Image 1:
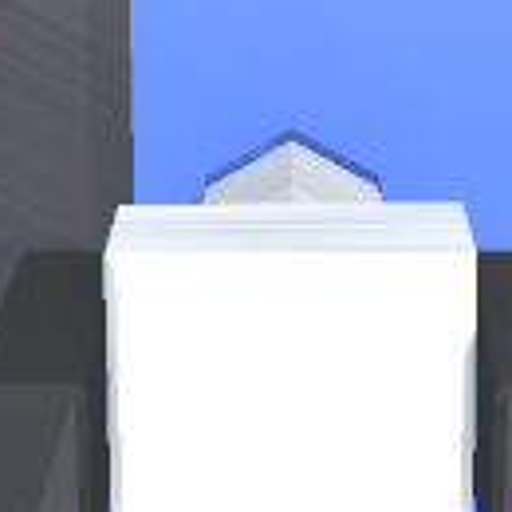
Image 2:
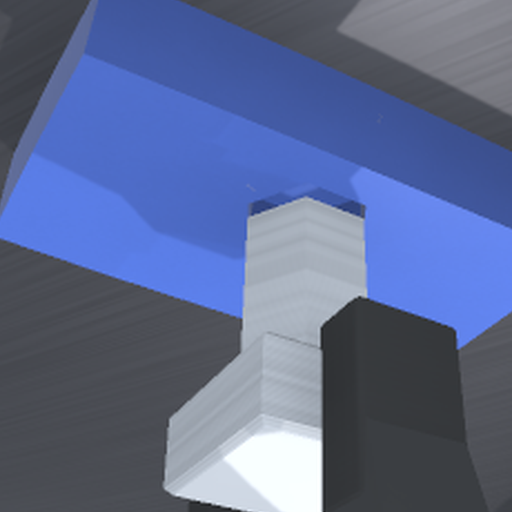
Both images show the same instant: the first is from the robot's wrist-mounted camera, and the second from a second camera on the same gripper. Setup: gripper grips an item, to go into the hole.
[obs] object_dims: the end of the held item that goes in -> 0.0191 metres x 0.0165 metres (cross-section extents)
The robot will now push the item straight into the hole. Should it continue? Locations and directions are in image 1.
Yes. It's lined up and straight, so push it straight in.
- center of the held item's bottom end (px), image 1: (292, 235)
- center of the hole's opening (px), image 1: (291, 224)
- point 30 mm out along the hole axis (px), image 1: (292, 363)
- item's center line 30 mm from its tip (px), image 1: (291, 379)
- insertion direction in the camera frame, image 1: [0.00, -0.18, 0.98]
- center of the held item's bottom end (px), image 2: (305, 238)
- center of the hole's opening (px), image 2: (306, 225)
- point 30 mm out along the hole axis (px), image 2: (305, 407)
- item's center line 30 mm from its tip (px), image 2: (304, 423)
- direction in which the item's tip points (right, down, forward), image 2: [0.00, -0.77, 0.64]
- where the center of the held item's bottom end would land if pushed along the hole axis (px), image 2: (305, 225)
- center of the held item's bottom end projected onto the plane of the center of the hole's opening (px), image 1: (292, 226)
